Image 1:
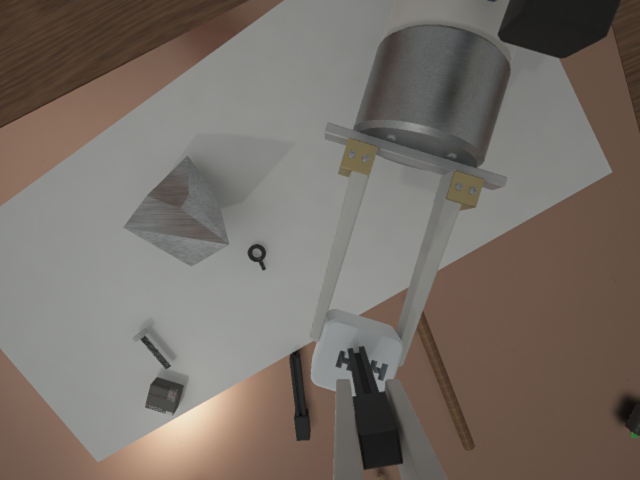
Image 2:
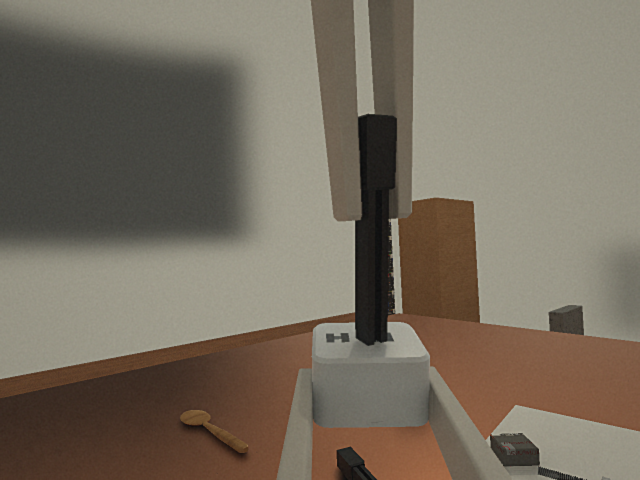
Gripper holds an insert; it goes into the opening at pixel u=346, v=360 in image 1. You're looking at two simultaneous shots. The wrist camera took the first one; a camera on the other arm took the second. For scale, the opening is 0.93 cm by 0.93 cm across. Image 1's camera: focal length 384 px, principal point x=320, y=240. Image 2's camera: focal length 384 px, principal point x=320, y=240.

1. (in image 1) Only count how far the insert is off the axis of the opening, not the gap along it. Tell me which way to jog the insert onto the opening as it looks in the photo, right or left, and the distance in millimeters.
Left, 6 millimeters
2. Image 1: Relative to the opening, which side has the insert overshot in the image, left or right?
Right
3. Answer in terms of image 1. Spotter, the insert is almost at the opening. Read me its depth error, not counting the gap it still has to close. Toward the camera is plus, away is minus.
+2 mm
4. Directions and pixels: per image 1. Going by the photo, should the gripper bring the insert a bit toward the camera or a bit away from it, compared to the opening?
A bit away from the camera, 2 mm.
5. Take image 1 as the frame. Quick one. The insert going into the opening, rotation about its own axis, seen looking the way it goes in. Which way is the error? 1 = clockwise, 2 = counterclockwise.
2
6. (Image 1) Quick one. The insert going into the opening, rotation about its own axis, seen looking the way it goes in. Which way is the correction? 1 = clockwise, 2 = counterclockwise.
1
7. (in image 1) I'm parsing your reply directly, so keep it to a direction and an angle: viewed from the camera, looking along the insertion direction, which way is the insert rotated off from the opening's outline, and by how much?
counterclockwise 27°
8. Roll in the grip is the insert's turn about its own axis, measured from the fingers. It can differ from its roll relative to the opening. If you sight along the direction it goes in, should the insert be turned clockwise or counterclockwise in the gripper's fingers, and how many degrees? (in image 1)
Clockwise, 10 degrees
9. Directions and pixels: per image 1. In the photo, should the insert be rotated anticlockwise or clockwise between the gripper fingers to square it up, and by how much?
It should be rotated 10° clockwise between the fingers.
